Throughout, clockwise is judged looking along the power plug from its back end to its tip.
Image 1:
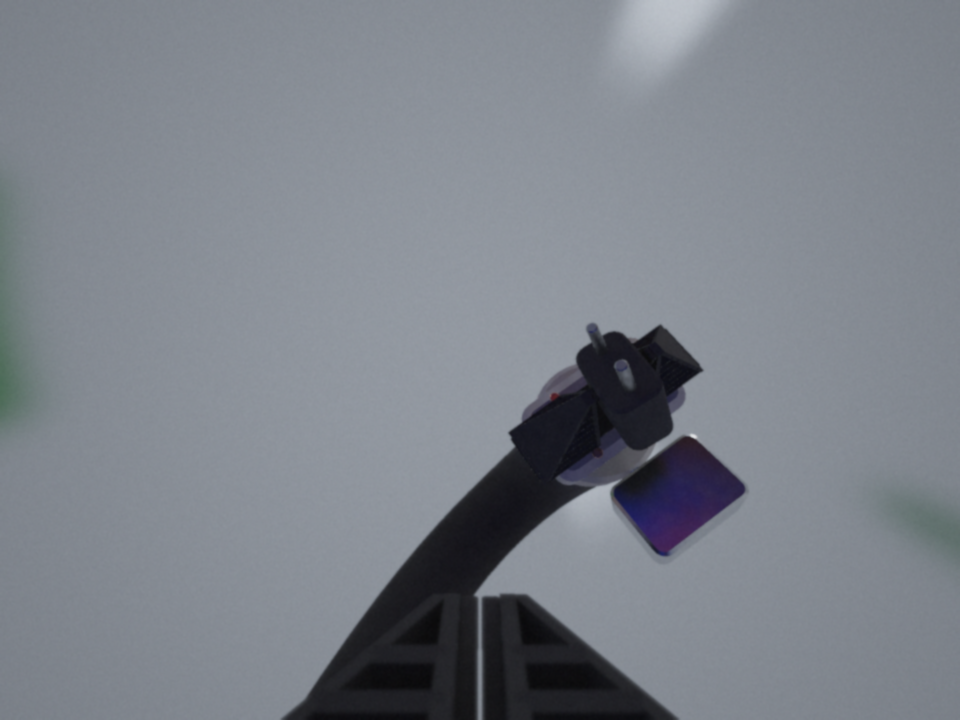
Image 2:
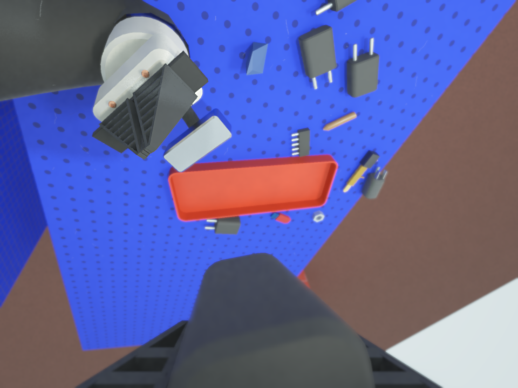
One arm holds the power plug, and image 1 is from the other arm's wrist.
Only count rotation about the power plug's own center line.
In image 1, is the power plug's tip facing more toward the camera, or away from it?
Toward
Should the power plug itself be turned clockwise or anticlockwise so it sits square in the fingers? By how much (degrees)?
9 deg clockwise
